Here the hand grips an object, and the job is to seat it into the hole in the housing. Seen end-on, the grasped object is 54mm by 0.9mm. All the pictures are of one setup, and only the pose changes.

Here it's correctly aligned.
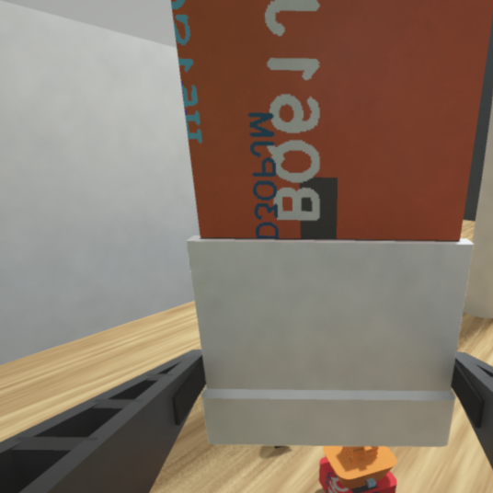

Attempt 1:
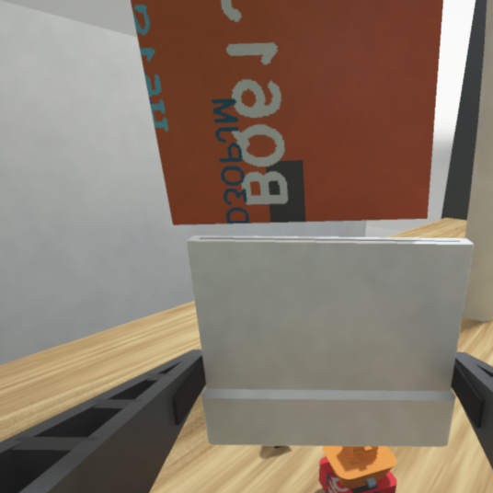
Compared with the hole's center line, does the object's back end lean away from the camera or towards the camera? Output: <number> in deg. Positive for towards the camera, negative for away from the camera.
0

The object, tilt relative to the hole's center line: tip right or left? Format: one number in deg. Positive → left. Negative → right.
-2

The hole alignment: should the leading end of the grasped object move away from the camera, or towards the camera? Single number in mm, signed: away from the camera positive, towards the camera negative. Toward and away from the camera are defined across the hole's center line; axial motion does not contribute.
-3.4
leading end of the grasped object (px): [299, 221]
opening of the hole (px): [330, 239]
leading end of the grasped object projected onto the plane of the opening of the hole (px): [300, 236]

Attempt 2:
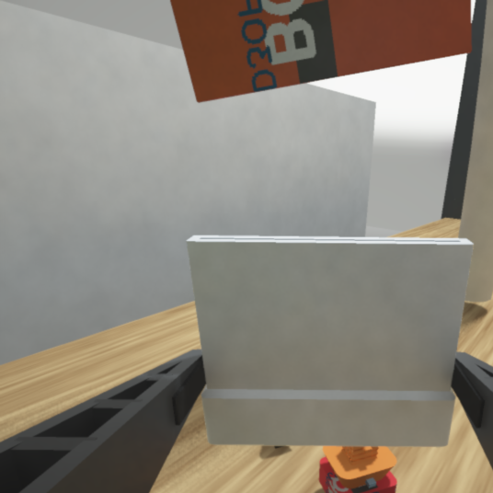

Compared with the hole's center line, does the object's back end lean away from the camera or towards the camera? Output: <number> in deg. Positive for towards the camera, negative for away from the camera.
1

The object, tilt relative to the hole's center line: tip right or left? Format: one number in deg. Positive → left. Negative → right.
-10

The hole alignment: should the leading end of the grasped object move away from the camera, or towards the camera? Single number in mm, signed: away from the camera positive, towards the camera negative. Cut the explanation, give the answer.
-7.7
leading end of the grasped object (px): [331, 78]
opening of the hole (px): [330, 239]
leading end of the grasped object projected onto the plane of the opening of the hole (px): [329, 232]

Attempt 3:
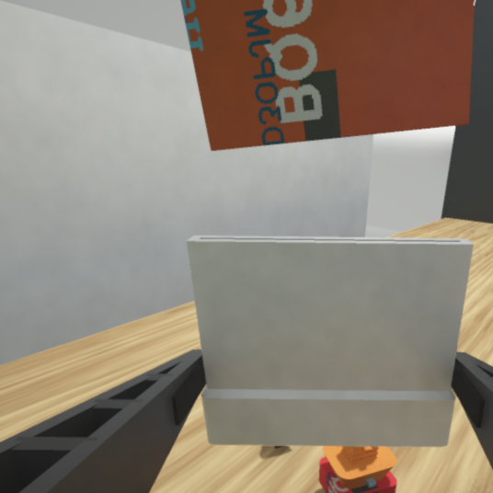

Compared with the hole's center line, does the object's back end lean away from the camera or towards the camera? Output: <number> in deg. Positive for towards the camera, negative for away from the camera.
0

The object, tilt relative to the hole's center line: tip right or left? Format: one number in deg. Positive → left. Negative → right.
-6

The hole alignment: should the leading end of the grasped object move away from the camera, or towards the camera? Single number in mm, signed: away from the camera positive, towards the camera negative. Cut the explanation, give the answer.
-9.0
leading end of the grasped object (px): [334, 138]
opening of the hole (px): [330, 239]
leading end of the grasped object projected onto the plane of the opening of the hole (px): [333, 231]

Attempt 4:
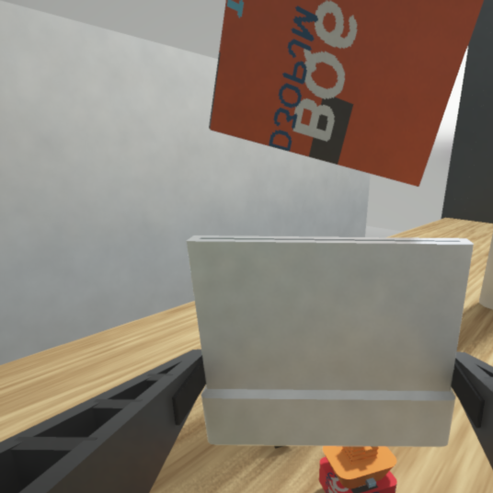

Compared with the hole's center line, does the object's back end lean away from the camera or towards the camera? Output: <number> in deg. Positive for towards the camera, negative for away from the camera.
0

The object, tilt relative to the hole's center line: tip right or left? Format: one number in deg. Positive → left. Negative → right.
15

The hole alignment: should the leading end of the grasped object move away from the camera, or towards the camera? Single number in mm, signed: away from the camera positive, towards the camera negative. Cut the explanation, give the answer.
-10.9
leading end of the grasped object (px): [331, 163]
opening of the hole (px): [330, 239]
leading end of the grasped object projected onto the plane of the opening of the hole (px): [330, 229]

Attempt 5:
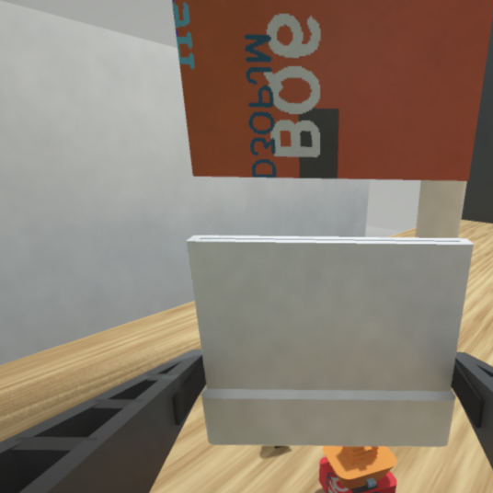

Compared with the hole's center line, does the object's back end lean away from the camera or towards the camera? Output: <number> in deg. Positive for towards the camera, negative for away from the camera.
0

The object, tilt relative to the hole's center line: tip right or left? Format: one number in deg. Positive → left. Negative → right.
0

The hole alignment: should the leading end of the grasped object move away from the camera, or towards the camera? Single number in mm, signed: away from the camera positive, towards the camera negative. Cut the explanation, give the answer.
-0.1
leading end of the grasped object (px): [330, 178]
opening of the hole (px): [330, 239]
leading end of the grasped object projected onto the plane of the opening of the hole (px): [330, 239]

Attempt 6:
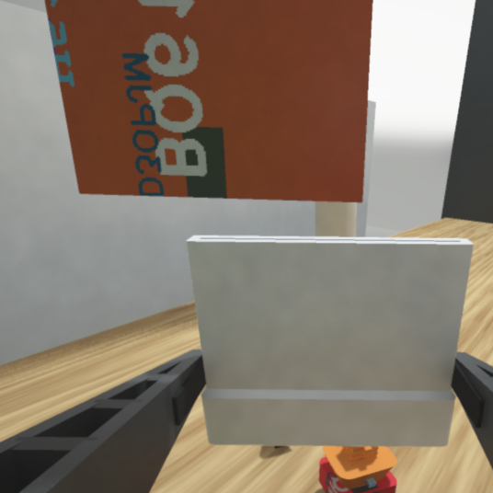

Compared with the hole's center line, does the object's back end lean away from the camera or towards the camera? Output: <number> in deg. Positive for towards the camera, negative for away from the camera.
-4

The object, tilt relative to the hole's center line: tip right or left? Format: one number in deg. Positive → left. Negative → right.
2

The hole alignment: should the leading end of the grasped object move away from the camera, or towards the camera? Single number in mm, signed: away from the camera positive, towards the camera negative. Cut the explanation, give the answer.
1.5
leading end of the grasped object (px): [220, 198]
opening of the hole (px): [330, 239]
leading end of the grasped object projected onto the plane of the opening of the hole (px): [225, 243]

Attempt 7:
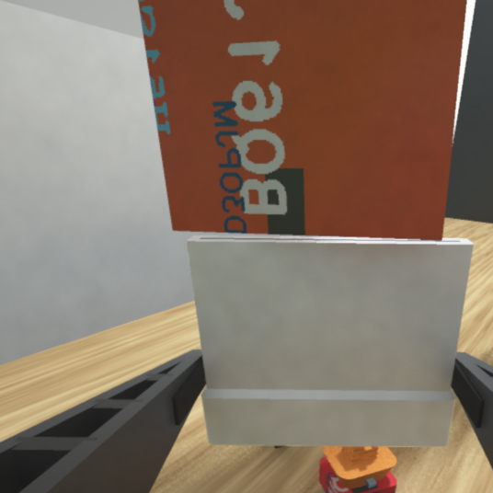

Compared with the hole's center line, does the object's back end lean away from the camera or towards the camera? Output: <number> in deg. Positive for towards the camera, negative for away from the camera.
-2

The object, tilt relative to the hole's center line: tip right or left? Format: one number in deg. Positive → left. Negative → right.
-1

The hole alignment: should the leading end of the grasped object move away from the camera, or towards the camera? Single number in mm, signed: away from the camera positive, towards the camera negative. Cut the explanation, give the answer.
5.3
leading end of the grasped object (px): [299, 235]
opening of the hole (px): [330, 239]
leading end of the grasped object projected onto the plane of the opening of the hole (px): [299, 245]
